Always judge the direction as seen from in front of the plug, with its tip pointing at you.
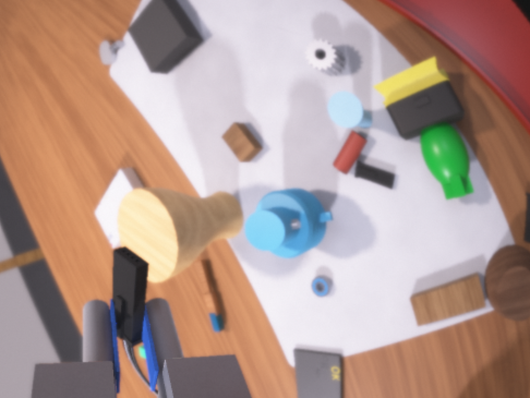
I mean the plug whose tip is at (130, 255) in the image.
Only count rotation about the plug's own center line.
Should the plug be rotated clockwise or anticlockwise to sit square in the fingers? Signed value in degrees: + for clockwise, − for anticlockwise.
30

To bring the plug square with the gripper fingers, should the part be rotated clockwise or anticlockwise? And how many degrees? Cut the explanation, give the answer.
30° clockwise

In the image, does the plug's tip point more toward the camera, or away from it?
Toward
